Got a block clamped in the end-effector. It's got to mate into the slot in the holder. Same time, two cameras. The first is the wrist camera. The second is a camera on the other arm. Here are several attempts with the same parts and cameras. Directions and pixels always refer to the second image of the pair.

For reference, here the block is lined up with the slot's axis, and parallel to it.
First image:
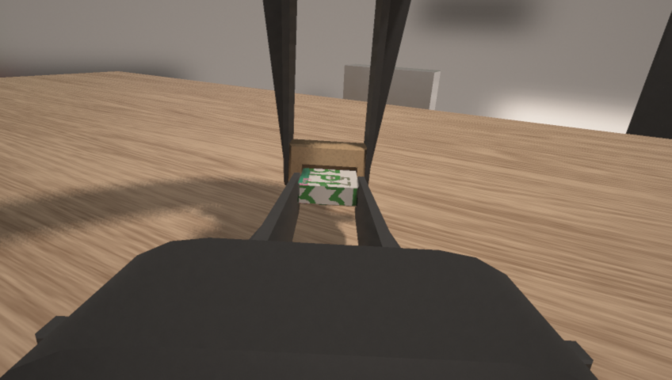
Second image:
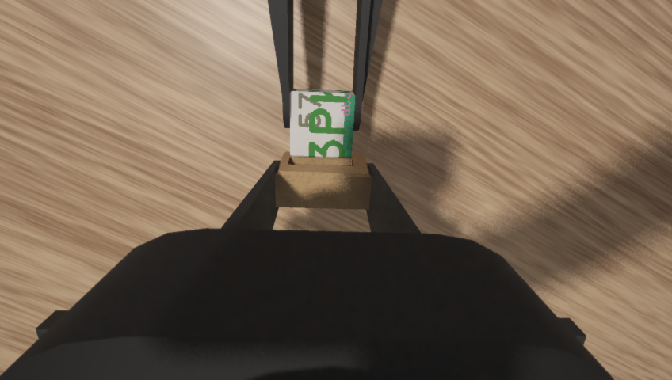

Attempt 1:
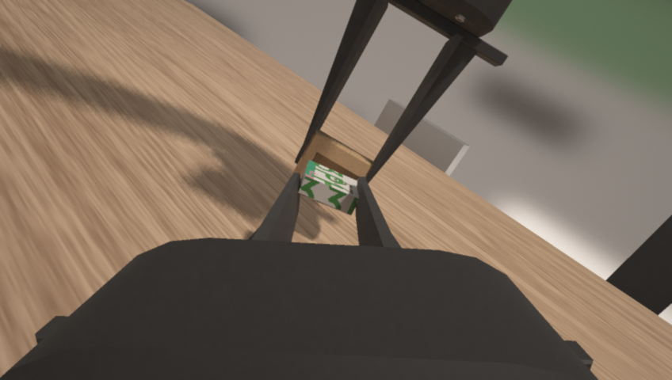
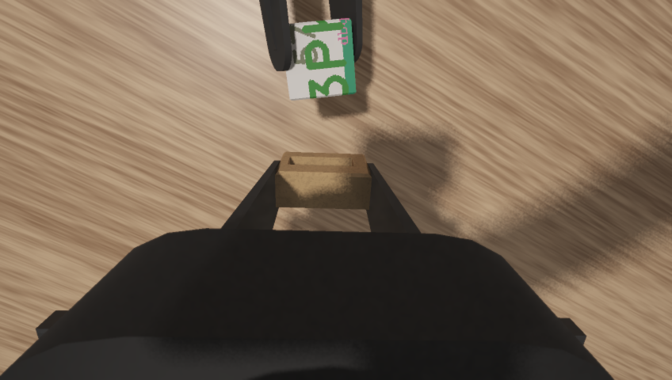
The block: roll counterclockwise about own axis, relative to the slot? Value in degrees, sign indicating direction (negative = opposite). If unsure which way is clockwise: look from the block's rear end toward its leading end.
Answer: 5
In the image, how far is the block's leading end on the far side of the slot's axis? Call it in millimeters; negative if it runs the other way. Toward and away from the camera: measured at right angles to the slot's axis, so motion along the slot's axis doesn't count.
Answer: -3
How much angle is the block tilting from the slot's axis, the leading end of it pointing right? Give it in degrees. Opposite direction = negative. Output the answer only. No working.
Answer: 8
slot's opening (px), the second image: (321, 161)
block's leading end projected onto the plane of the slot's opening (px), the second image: (320, 163)

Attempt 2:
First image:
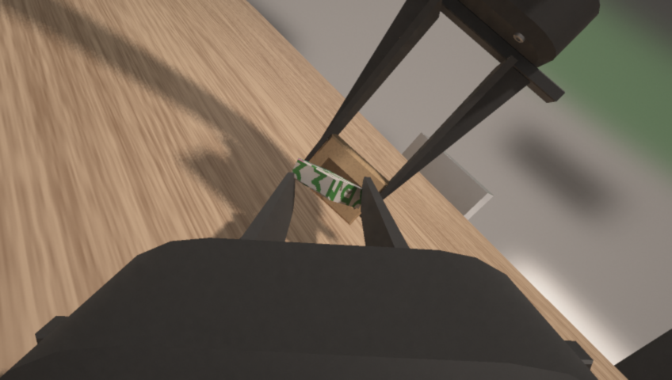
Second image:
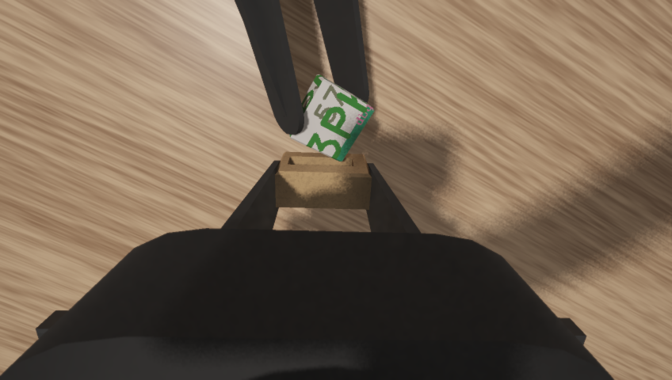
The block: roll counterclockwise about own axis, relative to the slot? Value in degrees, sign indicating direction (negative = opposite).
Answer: 18
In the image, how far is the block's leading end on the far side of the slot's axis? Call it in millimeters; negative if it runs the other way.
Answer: 0
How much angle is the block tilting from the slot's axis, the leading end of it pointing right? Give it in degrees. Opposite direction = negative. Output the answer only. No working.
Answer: -29
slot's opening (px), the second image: (321, 161)
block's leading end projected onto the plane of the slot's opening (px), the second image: (313, 161)

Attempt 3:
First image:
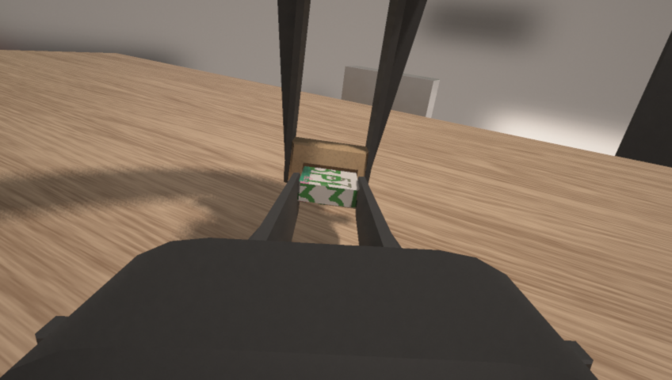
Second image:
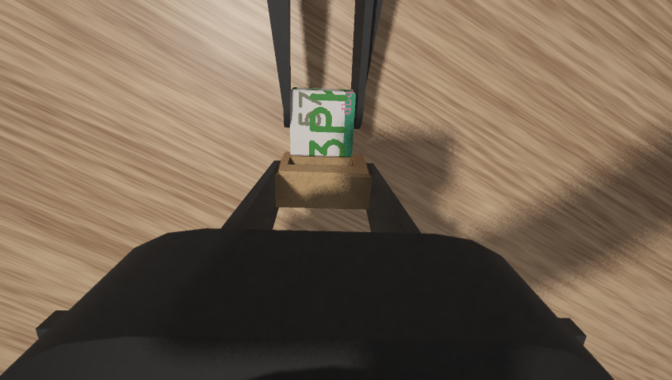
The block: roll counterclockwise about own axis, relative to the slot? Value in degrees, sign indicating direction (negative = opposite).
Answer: 0
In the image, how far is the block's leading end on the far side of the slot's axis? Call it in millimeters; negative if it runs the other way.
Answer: 0
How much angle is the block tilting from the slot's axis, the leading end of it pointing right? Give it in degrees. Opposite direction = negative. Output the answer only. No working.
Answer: 0
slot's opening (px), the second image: (321, 161)
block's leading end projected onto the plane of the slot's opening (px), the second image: (321, 161)

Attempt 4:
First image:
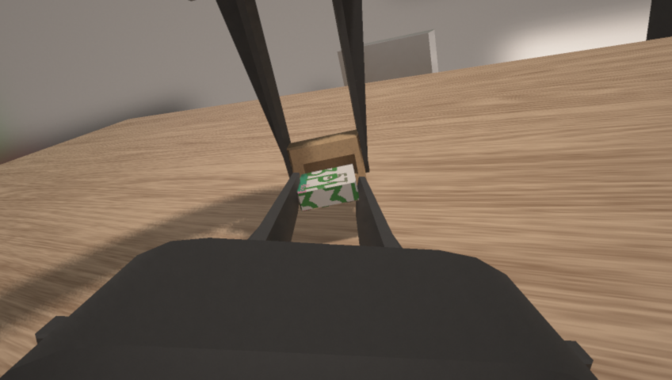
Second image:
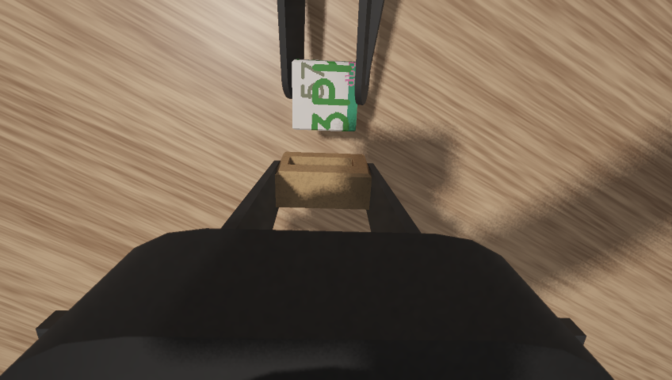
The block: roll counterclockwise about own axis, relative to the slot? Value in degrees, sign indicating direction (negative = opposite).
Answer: 0
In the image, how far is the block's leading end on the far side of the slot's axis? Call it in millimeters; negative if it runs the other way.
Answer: 0
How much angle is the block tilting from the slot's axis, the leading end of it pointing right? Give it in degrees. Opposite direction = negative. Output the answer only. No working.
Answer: 0
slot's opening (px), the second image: (321, 161)
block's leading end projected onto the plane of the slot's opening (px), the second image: (323, 161)

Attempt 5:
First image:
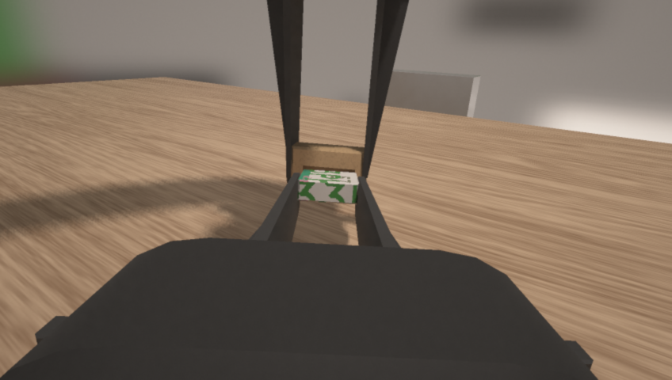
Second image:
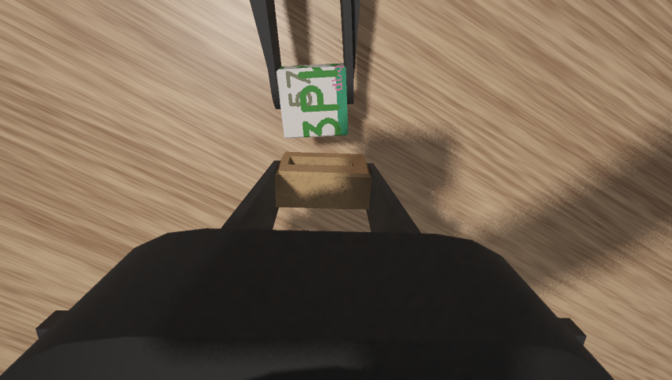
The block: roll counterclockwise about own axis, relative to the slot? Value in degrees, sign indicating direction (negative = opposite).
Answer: 0
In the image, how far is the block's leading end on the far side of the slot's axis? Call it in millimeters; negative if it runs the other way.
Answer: -3
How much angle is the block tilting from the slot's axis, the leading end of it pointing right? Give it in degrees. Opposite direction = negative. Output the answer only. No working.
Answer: 5
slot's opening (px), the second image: (321, 161)
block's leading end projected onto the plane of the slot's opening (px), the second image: (316, 162)
